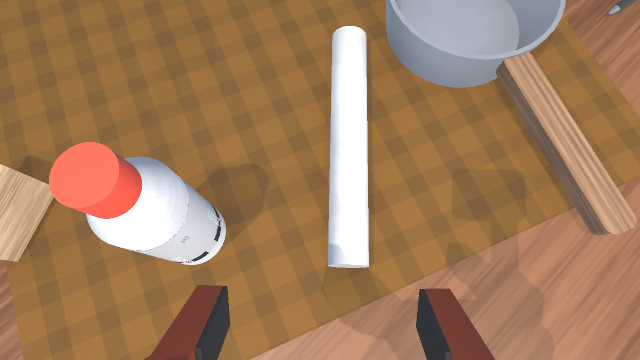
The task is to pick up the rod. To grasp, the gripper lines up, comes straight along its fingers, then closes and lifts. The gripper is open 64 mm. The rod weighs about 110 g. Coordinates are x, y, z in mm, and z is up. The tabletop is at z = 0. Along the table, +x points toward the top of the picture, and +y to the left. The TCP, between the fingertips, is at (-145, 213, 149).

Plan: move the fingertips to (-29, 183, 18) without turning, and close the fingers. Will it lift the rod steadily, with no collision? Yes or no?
Yes

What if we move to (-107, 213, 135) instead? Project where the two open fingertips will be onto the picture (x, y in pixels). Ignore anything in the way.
(244, 206) and (401, 208)

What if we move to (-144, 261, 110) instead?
(140, 301) and (285, 303)
